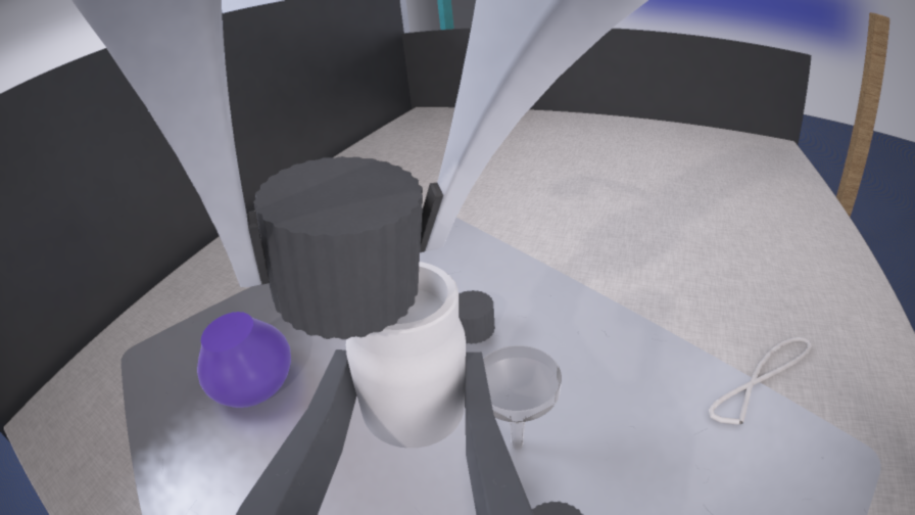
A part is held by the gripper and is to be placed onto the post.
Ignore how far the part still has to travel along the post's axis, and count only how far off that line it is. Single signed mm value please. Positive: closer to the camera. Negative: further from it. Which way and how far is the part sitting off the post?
7.3

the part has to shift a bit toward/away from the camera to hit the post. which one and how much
away, 7.3 mm

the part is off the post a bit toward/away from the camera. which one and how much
toward, 7.3 mm

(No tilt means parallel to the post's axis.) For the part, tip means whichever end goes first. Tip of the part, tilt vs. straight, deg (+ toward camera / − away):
-3°

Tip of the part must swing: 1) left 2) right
2

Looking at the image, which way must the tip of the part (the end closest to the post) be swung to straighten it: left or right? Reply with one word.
right

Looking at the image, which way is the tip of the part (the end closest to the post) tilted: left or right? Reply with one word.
left

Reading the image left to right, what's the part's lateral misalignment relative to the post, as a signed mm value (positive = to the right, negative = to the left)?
-15.2 mm
